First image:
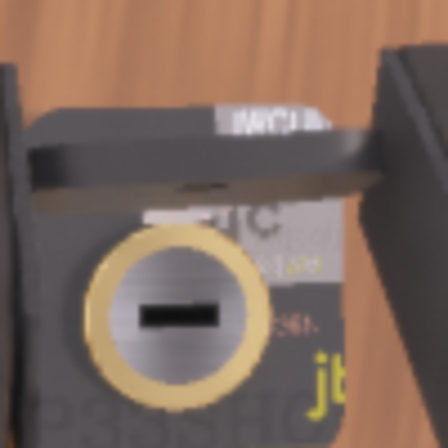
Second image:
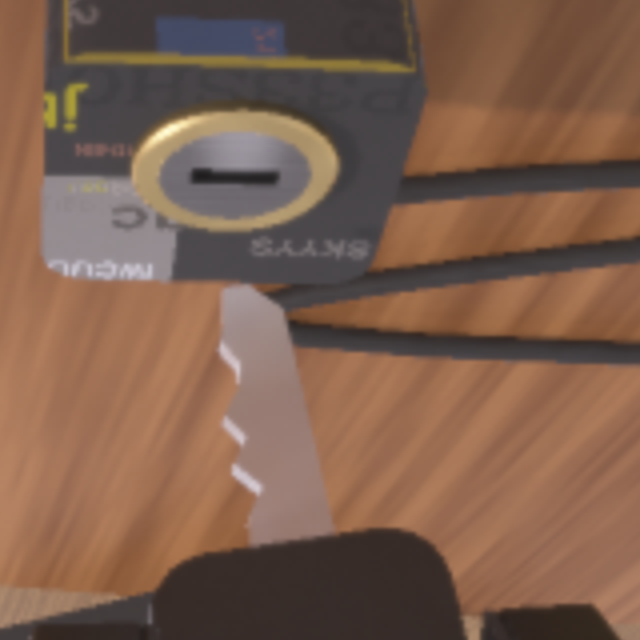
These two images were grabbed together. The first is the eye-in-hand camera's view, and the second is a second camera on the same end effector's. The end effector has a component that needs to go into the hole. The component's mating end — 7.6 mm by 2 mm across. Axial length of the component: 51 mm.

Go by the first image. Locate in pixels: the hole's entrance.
[179, 315]
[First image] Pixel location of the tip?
[183, 212]
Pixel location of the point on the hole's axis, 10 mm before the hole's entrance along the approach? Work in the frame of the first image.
[199, 312]
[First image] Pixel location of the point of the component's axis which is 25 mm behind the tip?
[192, 190]
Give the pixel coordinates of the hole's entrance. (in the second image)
[235, 176]
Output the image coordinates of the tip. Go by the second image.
[234, 292]
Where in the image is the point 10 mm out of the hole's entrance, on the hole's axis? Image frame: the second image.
[239, 273]
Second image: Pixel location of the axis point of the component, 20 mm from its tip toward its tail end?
[278, 490]
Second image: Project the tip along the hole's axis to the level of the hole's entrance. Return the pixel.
[232, 235]
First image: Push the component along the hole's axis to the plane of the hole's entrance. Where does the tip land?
[171, 218]
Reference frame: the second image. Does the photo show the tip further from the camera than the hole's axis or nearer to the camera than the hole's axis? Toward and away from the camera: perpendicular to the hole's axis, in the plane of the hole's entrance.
further
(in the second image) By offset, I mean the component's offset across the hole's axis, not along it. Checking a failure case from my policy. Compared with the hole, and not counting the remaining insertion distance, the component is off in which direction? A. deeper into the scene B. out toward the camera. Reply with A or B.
A
